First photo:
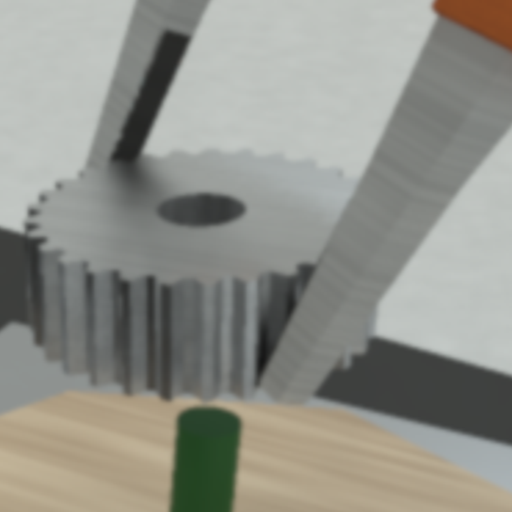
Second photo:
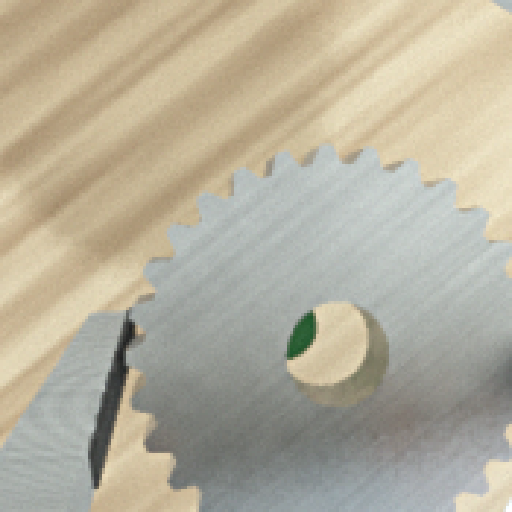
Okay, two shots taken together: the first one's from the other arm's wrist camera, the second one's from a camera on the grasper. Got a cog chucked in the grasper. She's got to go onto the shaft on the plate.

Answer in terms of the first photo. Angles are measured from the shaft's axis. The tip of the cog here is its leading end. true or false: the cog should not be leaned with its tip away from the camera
true
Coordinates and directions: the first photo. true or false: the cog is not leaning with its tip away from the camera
false
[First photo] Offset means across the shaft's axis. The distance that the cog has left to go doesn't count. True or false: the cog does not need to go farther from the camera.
True
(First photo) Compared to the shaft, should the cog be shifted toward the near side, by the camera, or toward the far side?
Toward the near side, 3.0 mm.
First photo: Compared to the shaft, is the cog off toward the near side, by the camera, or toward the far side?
Toward the far side, 3.0 mm.
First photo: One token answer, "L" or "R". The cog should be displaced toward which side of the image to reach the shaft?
R
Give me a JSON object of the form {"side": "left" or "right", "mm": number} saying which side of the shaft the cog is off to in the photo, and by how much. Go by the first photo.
{"side": "left", "mm": 2.8}
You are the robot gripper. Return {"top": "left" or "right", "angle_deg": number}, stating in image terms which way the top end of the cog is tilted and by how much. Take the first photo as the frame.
{"top": "left", "angle_deg": 4}
